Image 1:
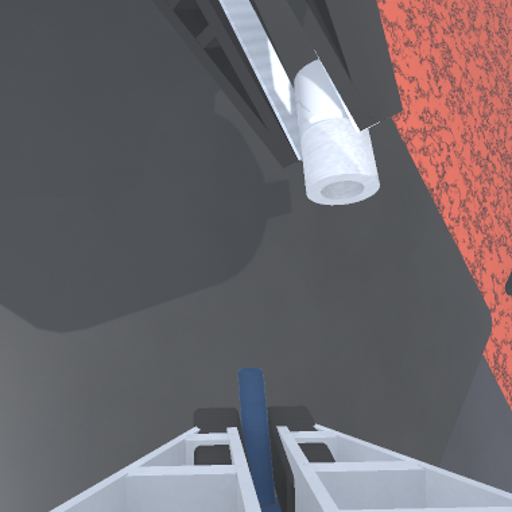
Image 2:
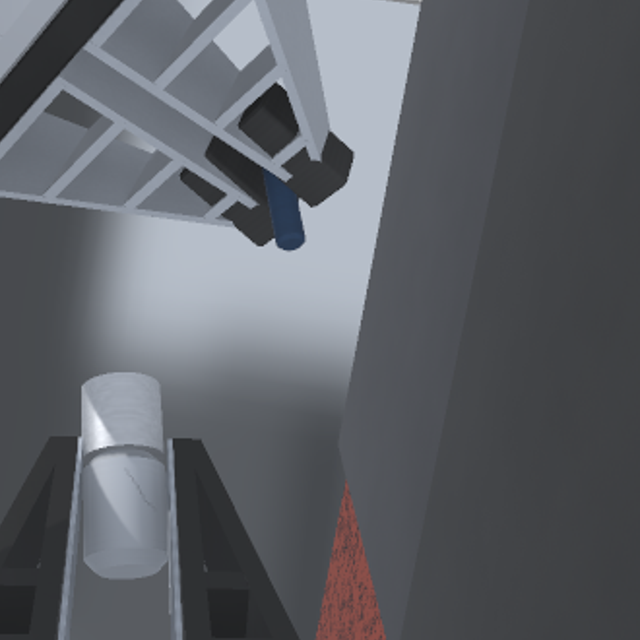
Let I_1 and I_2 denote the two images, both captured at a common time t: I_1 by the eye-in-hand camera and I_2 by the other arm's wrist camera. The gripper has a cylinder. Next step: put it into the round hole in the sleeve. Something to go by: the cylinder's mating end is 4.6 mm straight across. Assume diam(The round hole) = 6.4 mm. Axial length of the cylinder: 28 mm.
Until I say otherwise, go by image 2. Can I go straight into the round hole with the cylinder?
Not yet. Tilt the cylinder's tail end 2° to the near side, pivoting on its tip. Move the cylinder 26.5 mm left and 7.1 mm to the near side. Then push it straight in.
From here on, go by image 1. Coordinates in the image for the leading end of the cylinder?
(250, 368)
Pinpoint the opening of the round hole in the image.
(342, 190)
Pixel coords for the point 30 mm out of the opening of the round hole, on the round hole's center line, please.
(377, 411)
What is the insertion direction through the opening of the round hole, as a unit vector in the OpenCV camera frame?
[0.03, -0.89, 0.46]
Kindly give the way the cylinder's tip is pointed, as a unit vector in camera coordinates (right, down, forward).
[-0.02, -0.89, 0.45]
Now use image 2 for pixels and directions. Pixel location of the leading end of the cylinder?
(291, 244)
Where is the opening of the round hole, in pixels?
(120, 388)
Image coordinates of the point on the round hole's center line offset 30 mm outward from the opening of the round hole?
(113, 203)
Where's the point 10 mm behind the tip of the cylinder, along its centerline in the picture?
(281, 192)
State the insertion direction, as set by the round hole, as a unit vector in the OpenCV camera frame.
[0.06, 0.84, -0.54]
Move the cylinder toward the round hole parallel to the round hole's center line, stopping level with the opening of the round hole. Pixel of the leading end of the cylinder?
(313, 391)
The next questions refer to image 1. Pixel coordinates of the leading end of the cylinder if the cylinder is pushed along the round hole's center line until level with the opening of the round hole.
(245, 242)
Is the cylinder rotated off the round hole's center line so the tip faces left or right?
Left
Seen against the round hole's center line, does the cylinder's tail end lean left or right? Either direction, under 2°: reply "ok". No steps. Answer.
Right
